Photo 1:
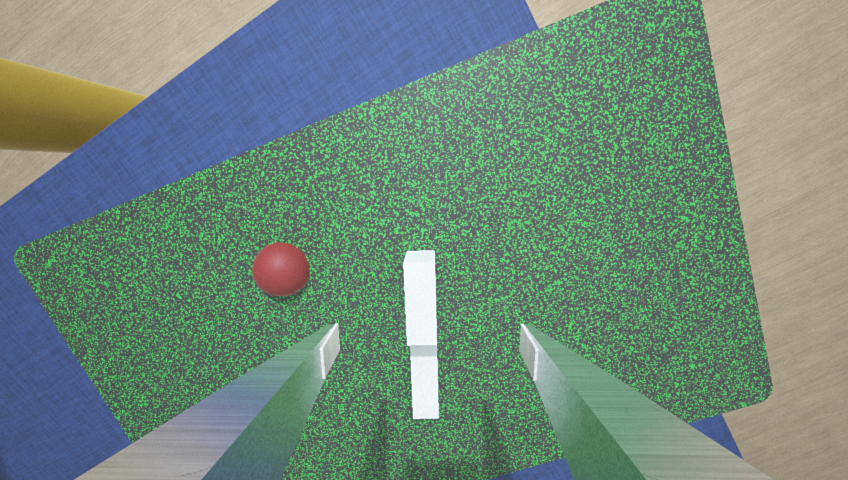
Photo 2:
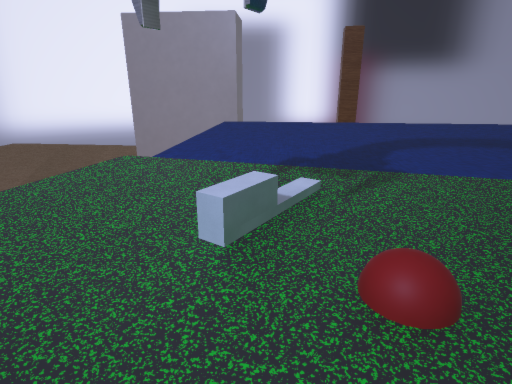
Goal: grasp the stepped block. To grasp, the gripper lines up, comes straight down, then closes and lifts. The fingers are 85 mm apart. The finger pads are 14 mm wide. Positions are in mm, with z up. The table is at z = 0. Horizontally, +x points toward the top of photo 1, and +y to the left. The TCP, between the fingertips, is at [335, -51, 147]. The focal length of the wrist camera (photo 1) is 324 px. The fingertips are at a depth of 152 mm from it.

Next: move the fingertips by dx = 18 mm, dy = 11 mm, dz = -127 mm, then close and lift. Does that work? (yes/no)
no

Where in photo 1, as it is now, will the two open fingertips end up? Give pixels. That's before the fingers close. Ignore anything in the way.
[368, 241] and [468, 241]
